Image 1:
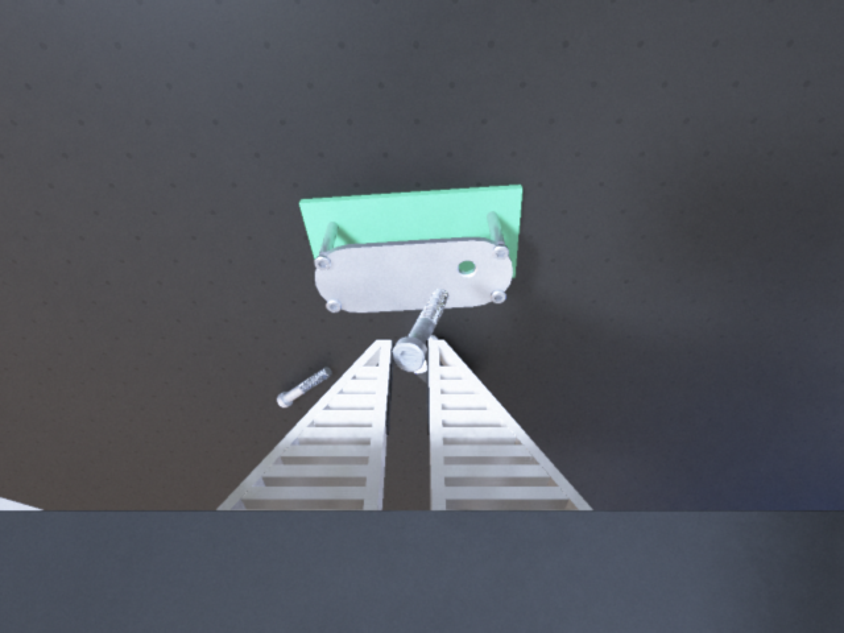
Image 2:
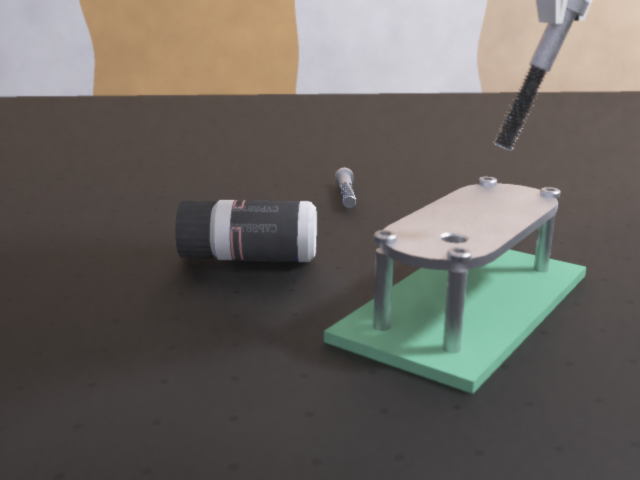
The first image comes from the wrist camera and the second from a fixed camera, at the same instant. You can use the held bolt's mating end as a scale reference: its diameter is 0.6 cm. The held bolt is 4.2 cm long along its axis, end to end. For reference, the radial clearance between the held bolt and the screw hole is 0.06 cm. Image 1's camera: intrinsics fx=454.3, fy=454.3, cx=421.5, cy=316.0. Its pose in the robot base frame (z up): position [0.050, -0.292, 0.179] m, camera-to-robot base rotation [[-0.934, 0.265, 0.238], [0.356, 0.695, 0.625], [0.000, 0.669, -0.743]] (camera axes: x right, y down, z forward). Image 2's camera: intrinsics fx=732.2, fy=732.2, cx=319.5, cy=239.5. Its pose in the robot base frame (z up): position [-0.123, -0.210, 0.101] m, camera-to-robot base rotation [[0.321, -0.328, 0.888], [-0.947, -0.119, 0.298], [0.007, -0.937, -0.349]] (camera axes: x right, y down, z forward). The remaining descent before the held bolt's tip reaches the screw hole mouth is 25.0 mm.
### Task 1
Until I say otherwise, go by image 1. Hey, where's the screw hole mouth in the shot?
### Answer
(467, 268)

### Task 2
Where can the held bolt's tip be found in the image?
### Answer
(441, 295)

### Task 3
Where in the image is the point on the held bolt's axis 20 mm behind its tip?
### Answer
(427, 321)

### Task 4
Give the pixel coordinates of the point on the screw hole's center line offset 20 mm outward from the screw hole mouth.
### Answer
(471, 300)

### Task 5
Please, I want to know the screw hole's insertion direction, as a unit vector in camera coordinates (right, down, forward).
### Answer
[0.00, -0.67, 0.74]

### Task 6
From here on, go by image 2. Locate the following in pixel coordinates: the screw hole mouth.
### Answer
(454, 238)

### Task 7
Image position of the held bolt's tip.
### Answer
(502, 146)

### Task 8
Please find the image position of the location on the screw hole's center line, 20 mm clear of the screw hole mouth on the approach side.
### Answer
(459, 168)

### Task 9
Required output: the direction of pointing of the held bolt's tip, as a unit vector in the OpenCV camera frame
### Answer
[-0.36, 0.89, 0.29]

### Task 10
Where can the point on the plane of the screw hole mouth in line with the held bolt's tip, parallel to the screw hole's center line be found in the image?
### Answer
(494, 232)

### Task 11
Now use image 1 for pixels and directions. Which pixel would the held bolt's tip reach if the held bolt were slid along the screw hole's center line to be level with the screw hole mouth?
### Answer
(439, 255)

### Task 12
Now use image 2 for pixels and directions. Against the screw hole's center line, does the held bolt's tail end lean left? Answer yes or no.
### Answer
No

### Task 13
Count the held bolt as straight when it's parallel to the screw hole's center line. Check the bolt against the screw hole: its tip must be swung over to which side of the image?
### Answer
Right

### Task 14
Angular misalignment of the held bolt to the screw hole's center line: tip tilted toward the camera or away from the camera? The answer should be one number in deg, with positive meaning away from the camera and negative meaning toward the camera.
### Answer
-7

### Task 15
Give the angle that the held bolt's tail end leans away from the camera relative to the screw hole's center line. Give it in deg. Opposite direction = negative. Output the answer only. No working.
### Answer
7

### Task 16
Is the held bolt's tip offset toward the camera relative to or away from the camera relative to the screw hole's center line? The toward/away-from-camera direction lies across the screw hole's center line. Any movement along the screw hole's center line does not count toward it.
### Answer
Away

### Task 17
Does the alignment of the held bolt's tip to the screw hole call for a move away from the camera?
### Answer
No

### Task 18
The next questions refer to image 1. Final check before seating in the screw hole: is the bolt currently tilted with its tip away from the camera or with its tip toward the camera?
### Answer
It is tilted with its tip 16° away from the camera.
